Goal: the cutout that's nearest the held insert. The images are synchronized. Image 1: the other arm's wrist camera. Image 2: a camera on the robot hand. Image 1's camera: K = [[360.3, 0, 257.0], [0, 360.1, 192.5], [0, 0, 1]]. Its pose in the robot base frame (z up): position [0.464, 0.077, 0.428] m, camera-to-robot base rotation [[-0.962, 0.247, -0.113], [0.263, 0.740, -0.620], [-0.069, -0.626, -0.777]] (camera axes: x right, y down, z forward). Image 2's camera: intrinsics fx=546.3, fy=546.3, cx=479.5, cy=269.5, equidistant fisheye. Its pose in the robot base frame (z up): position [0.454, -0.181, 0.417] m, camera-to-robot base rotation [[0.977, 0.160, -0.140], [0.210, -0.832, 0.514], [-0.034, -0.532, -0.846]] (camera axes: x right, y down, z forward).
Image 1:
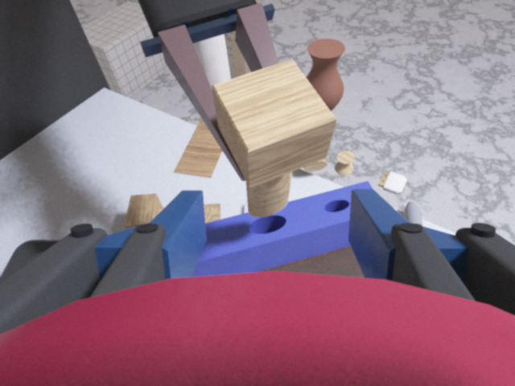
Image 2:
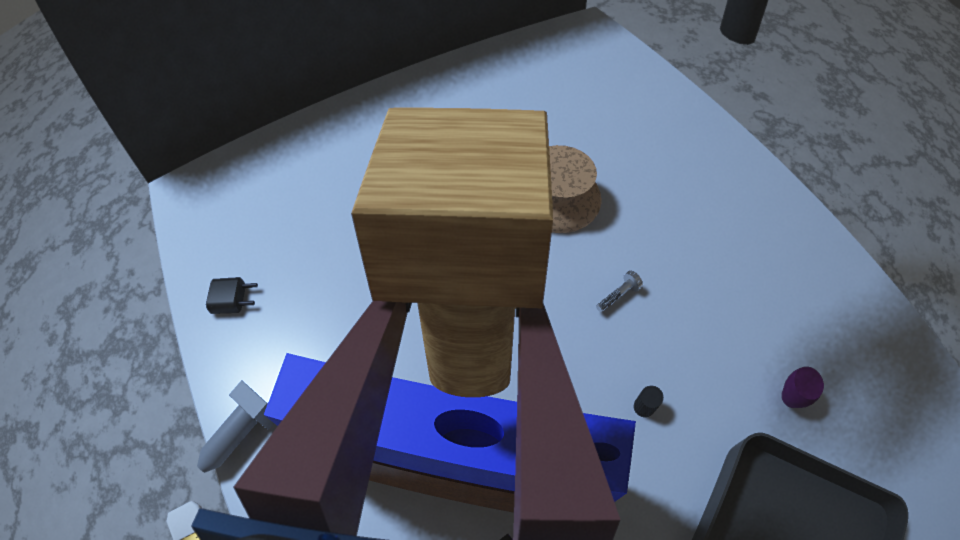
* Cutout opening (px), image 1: [267, 224]
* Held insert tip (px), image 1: [268, 204]
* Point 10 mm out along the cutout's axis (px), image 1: [267, 218]
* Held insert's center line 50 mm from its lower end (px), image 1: [269, 172]
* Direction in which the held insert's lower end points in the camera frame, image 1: [0.01, 0.49, 0.87]
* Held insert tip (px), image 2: [469, 378]
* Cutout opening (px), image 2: [468, 428]
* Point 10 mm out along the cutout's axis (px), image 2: [467, 423]
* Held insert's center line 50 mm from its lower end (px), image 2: [466, 310]
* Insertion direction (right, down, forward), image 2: [0.03, 0.53, 0.85]
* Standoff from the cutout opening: 45 mm
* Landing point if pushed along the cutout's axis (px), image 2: [474, 408]
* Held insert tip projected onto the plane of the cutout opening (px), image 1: [270, 233]

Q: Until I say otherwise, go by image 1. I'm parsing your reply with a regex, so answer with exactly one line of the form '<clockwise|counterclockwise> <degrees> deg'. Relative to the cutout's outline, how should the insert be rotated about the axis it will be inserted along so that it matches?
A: clockwise 8.7 deg

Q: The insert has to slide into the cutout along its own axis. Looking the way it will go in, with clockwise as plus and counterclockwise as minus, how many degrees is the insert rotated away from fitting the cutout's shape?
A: -8.7°

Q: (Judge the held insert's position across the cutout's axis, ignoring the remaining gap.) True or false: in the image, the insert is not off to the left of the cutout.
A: True

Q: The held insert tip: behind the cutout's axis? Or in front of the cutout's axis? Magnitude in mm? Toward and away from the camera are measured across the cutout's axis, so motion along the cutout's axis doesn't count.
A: In front, 11 mm

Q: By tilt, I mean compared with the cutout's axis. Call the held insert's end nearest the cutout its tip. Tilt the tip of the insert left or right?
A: Right

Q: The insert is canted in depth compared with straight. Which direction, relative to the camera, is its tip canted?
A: Away from the camera

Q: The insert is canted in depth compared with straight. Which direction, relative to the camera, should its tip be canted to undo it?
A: Toward the camera

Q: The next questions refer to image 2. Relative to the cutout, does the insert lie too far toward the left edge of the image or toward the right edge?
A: It lies too far toward the right edge.
